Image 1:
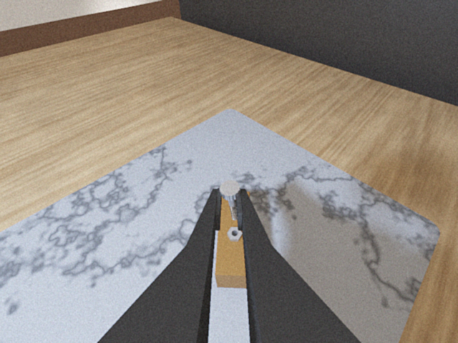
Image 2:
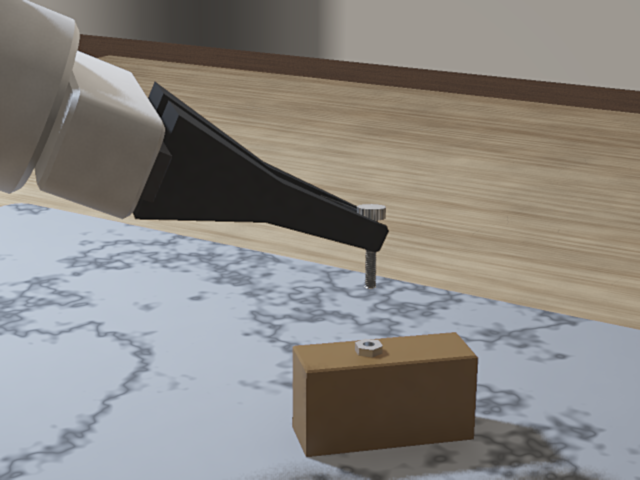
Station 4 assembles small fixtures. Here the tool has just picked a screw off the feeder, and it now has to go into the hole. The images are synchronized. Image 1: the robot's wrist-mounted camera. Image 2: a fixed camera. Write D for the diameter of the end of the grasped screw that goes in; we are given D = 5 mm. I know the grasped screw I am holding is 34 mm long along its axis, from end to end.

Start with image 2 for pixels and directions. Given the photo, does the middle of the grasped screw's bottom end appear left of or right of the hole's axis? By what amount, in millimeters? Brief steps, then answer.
Tip at (370, 287), hole at (368, 344)
Gap along the axis ≈ 25.4 mm
Pushed straight in, it lands at (369, 344)
Its miss has a component of 0.2 px right
Scale that way ≈ 2.38 px/mm
Offset = 0.2 / 2.38 = 0.1 mm
Answer: Right, 0.1 mm

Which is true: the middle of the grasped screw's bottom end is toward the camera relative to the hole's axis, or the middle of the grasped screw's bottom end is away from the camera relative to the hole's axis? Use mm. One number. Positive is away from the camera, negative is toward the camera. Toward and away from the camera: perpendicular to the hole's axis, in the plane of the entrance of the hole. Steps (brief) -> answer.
Image 2: tip at (370, 287), hole at (368, 344)
Image 1: tip at (235, 217), hole at (234, 233)
Let g be the gap along the axis, d the offset away from image 2's camera, and s the offset to the right in image 2
s ≈ 0.1 mm
In image 2 it looks 23.4 mm out along the axis: 0.92 g + 0.4 d = 23.4
In image 1 it looks 0.0 mm across the axis (right is positive): -0.97 d + 0.25 s = 0.0
Solving: g = 25.4 mm, d = 0.0 mm
Answer: 0.0

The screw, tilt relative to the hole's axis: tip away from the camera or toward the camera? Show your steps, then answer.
If it were straight, the screw would be seen about 69° from end-on
It's seen about 76° from end-on
Its upper end leans 76 - 69 = 7° away from the camera, so its tip points toward the camera
Answer: Toward
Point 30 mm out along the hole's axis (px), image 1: (235, 214)
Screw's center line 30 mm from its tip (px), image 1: (230, 191)
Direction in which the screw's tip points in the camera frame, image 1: [0.12, 0.67, 0.73]
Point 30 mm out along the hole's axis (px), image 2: (370, 277)
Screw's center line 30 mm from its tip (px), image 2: (371, 216)
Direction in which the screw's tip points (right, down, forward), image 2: [-0.01, 0.98, 0.20]
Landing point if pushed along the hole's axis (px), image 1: (234, 233)
